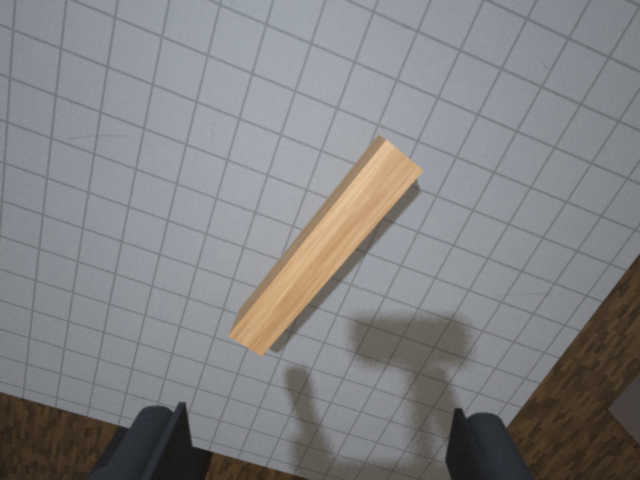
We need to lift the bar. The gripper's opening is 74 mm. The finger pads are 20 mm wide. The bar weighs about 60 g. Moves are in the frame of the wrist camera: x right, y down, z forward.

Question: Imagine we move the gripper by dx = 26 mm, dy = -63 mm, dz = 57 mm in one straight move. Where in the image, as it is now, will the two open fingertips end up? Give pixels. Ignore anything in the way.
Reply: (295, 219) and (462, 221)

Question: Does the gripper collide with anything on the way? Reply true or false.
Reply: false

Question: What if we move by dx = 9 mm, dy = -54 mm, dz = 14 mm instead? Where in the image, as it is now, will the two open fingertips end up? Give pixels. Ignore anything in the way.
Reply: (232, 239) and (460, 242)

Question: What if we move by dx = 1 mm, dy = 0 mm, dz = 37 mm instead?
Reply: (227, 379) and (418, 383)

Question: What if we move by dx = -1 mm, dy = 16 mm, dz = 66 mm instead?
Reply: (238, 390) and (395, 393)

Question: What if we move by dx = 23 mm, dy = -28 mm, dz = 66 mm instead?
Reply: (289, 295) and (447, 298)

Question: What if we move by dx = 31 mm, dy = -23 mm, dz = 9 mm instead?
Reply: (300, 341) and (539, 346)

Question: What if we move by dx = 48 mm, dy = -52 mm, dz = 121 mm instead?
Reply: (337, 243) and (457, 245)

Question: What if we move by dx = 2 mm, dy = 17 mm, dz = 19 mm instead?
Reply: (214, 450) and (433, 455)

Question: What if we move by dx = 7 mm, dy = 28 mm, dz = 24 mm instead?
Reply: (235, 471) and (444, 476)
